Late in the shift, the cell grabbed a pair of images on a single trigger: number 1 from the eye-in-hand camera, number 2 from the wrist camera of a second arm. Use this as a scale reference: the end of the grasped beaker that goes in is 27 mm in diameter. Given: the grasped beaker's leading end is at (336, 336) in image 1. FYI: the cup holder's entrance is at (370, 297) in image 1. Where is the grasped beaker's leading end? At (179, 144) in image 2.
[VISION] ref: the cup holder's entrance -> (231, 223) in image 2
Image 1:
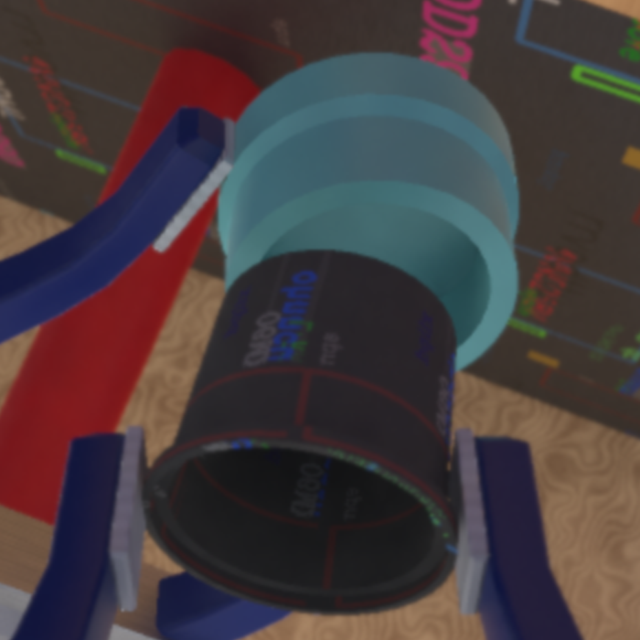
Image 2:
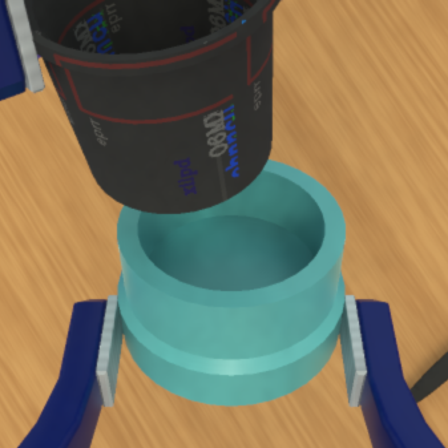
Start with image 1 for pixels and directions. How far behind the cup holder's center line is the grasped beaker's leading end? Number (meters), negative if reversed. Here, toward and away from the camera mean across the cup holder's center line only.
-0.0068

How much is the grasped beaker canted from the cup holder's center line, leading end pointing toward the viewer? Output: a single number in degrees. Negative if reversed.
3

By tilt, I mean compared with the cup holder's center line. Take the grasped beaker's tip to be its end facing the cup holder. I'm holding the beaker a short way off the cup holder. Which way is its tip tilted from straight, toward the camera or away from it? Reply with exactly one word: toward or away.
toward

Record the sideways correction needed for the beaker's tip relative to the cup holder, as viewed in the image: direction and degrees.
Left, 9°
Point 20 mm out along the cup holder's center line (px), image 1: (374, 421)
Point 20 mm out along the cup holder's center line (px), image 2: (231, 111)
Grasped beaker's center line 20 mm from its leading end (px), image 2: (155, 22)
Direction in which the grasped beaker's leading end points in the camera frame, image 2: [0.09, 0.53, 0.84]
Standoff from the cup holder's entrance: 0.0130 m
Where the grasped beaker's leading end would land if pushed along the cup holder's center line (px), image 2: (184, 213)
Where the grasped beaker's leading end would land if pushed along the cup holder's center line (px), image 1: (335, 257)

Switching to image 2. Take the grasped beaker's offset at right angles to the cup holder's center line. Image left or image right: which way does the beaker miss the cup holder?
Image left

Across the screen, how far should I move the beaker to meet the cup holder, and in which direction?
7.4 mm to the right

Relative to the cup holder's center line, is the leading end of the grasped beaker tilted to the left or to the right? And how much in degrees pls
Right, 6°

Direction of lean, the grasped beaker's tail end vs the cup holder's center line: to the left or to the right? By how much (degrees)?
Left, 6°
